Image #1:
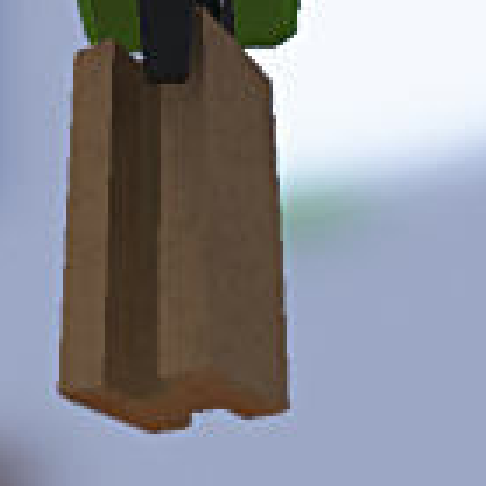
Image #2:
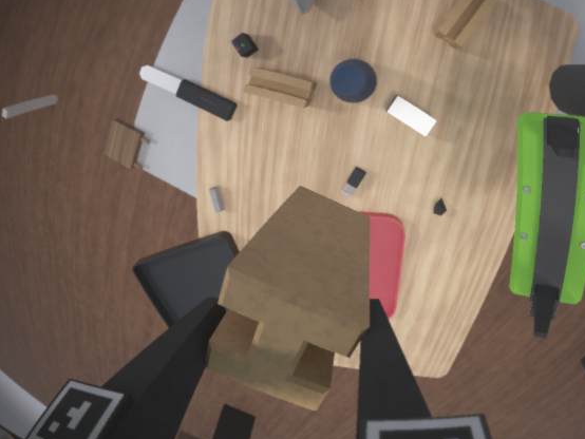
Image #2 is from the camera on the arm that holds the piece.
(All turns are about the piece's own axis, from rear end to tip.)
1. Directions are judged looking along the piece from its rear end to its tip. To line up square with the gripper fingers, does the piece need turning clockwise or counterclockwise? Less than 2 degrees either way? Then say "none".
counterclockwise
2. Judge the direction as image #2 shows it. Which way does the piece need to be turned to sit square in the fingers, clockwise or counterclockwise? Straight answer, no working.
counterclockwise
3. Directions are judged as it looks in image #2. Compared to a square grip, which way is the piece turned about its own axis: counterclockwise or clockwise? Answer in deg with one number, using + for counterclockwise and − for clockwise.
-27
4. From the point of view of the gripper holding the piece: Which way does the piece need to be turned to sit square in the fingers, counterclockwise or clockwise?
counterclockwise
